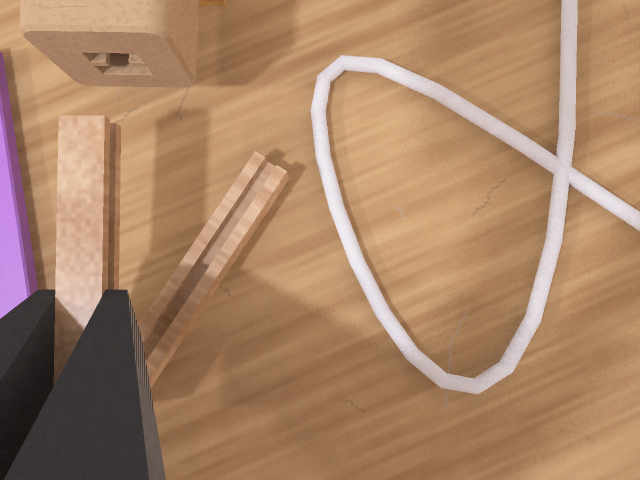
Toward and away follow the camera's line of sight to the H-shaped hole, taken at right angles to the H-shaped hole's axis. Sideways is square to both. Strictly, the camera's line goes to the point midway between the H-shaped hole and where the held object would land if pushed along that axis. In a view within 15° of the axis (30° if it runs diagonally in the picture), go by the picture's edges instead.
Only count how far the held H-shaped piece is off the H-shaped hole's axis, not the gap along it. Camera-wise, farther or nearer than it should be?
Farther

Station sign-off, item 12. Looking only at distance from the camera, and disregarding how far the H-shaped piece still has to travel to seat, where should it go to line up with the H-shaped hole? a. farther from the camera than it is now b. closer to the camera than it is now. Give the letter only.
b

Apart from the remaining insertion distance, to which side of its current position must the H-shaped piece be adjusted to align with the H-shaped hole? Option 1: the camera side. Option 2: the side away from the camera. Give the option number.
1

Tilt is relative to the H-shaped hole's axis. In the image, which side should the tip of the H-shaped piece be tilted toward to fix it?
Right

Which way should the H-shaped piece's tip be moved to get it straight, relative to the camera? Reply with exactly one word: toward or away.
away

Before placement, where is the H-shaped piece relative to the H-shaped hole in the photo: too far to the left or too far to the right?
It's too far to the left.
